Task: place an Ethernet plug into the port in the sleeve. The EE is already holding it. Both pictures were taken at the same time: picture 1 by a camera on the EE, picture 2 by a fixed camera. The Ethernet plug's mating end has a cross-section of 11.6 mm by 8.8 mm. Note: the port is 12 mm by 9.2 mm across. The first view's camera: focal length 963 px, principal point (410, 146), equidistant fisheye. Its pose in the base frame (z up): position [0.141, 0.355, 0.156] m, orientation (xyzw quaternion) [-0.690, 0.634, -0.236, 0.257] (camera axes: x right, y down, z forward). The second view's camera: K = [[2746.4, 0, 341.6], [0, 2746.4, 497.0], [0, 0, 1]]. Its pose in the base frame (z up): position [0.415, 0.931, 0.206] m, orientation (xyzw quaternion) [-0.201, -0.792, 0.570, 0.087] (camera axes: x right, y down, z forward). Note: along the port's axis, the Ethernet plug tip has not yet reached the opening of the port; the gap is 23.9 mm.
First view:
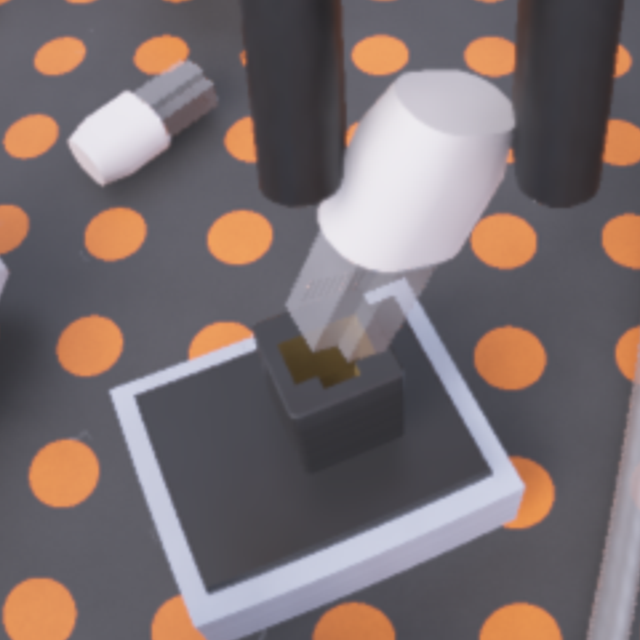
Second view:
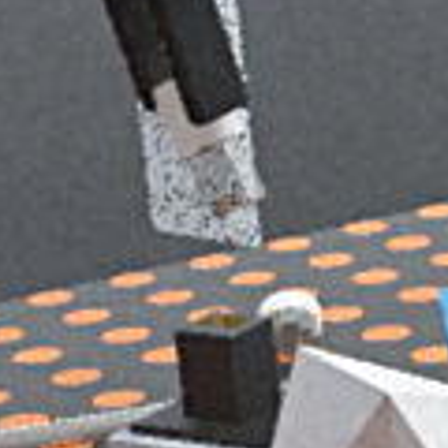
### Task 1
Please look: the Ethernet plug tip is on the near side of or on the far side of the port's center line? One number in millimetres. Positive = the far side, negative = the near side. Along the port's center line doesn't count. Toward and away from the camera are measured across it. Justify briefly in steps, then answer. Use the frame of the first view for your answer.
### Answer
The first view: bottom at (341, 320), port at (326, 348)
The second view: bottom at (240, 208), port at (222, 322)
Let g be the gap along the axis, d the offset away from the first view's camera, and s the offset to the right in the first view
s ≈ 2.4 mm
In the first view it looks 3.0 mm out along the axis: 0.49 g + 0.87 d - 0.02 s = 3.0
In the second view it looks 25.1 mm out along the axis: 0.96 g - 0.15 d + 0.22 s = 25.1
Solving: g = 24.0 mm, d = -10.0 mm
Answer: -10.0

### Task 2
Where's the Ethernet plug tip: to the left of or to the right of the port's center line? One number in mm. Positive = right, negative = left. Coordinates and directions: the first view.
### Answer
+2.4

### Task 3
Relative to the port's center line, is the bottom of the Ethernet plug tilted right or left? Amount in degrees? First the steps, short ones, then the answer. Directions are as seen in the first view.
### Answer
Bottom at (341, 320)
30 mm back along its center line: (448, 119)
If it were straight, that would be at (322, 144)
The difference has a component of 132.8 px right
At about 11.02 px/mm, that's 132.8 / 11.02 = 12.1 mm
Its upper end leans asin(12.1 / 30) = 24° that way, so its bottom points left
Answer: Left, 24°

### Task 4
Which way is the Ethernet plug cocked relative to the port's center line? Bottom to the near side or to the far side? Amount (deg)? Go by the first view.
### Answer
Near side, 8°

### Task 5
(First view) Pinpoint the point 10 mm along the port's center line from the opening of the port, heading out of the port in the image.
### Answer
(320, 311)

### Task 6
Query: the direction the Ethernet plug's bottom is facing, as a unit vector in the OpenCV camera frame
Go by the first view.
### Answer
[-0.38, 0.73, 0.56]

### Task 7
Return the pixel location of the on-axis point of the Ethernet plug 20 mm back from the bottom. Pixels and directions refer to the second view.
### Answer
(202, 127)

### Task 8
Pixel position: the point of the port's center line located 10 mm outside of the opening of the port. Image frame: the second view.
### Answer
(218, 279)

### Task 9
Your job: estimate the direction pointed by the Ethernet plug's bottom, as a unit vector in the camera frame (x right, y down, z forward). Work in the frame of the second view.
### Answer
[0.43, 0.90, 0.07]

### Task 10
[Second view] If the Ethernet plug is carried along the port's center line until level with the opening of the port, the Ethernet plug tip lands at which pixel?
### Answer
(251, 310)

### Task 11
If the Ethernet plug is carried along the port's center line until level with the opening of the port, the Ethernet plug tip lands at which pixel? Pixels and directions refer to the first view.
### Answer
(352, 410)

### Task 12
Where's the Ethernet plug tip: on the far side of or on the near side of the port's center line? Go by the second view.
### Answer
Far side

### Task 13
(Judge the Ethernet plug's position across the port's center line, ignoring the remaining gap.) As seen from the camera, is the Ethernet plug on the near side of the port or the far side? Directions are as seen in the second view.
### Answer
far
